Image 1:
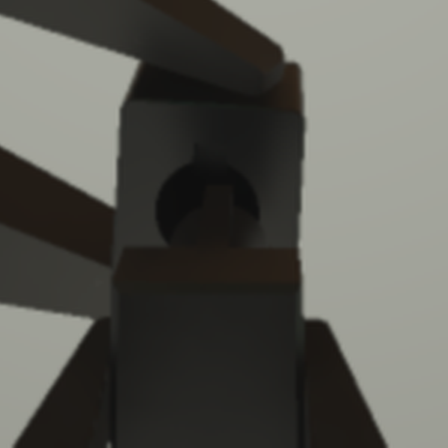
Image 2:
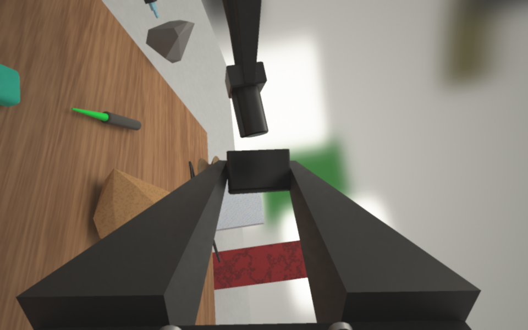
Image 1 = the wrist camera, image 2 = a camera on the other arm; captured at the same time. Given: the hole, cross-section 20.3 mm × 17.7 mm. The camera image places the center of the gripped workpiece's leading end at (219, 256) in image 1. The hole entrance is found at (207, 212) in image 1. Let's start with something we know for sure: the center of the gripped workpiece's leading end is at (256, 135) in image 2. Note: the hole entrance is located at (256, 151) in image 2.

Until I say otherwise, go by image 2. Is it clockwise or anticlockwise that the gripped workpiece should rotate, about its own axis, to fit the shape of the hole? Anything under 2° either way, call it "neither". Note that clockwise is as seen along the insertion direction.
Clockwise
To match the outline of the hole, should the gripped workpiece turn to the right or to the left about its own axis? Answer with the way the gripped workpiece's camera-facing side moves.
Left
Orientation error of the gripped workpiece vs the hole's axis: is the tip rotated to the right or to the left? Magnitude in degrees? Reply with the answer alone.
10° right
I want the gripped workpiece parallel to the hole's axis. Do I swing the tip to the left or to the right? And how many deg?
10° left
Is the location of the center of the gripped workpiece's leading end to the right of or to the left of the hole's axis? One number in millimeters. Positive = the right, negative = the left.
1
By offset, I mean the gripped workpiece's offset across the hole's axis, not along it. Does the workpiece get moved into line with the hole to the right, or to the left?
left
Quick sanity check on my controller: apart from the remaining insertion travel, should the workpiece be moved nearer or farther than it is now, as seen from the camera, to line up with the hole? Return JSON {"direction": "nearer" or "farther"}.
{"direction": "nearer"}
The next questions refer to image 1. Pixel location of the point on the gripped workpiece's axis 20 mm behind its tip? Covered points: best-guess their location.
(214, 309)
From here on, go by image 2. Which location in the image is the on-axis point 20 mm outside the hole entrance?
(254, 119)
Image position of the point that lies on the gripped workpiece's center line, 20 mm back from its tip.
(250, 104)
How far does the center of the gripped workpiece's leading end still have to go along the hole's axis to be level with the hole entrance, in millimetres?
11 mm
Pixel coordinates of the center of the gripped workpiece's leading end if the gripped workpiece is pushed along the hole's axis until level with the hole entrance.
(257, 151)
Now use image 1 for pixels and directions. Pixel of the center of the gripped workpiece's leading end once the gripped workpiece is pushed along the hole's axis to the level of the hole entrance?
(223, 221)
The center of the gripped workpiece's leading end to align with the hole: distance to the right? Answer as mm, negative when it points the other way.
-3
